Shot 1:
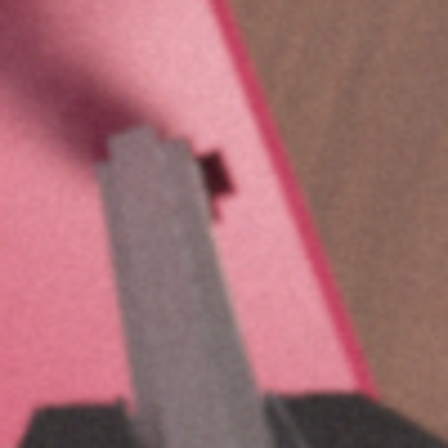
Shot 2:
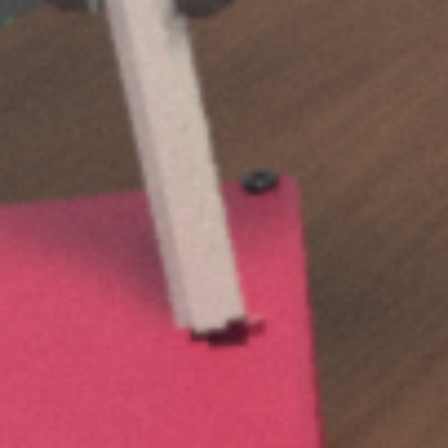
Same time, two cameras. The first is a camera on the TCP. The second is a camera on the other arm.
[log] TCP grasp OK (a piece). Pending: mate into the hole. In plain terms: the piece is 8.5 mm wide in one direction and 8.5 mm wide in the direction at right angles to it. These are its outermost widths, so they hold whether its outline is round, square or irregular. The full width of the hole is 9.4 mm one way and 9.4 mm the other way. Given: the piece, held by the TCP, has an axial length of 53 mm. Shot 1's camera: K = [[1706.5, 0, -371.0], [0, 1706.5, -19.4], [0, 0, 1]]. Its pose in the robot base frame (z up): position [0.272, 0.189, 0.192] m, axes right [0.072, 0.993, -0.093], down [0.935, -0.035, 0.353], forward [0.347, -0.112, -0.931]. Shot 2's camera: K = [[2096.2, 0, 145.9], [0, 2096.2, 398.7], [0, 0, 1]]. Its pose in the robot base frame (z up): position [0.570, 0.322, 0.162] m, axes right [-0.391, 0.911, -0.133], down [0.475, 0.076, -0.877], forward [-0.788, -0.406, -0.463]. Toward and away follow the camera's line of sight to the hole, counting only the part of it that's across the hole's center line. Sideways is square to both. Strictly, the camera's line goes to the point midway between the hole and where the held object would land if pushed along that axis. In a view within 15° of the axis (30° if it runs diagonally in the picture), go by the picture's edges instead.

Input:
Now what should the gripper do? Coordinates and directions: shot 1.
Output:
Swing the piece's tail end 4° to the right and 3° further from the camera, pivoting on its tip. Move the piece 2 mm to the right and 3 mm further from the camera. Then slide it straight in.
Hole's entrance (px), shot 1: [178, 188]
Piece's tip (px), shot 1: [146, 169]
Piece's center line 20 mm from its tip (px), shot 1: [170, 275]
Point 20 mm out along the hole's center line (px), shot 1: [228, 299]
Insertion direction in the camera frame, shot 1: [0.09, -0.35, 0.93]
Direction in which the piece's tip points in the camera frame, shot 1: [0.18, -0.34, 0.92]
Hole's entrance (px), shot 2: [227, 329]
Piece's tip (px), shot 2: [210, 316]
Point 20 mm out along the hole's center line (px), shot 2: [208, 185]
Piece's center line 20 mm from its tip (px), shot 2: [179, 172]
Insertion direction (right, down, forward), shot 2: [0.13, 0.88, 0.46]
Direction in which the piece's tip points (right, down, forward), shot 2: [0.21, 0.89, 0.41]
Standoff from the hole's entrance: 1 mm
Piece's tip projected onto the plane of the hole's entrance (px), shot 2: [211, 319]
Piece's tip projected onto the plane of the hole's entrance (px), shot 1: [145, 166]
